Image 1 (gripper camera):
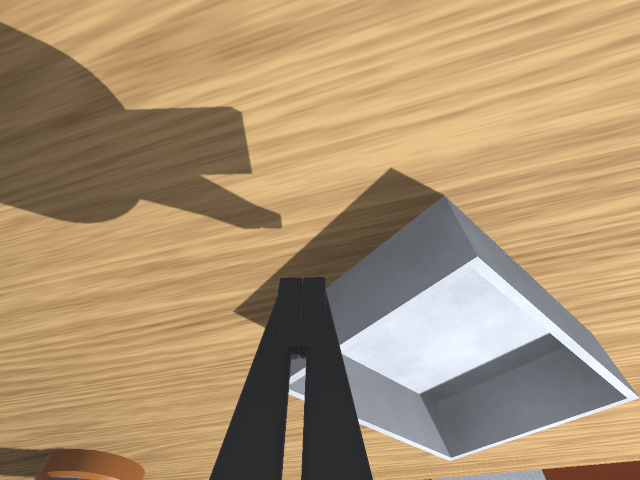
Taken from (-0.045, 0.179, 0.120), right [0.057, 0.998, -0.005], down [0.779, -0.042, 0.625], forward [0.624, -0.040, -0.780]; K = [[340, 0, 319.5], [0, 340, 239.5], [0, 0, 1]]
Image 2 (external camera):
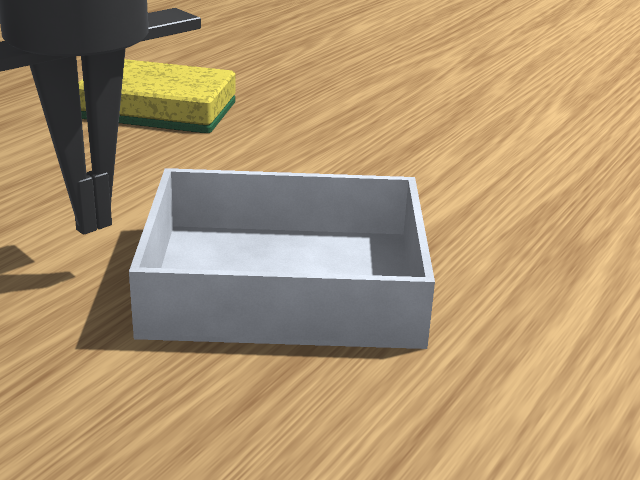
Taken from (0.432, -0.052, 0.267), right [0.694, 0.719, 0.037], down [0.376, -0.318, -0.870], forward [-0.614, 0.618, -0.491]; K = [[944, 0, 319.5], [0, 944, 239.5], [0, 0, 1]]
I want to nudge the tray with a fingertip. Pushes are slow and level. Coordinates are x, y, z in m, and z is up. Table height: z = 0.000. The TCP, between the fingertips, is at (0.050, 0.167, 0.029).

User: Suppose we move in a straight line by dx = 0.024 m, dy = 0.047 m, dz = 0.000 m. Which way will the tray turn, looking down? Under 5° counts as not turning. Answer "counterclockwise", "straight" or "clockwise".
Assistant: clockwise
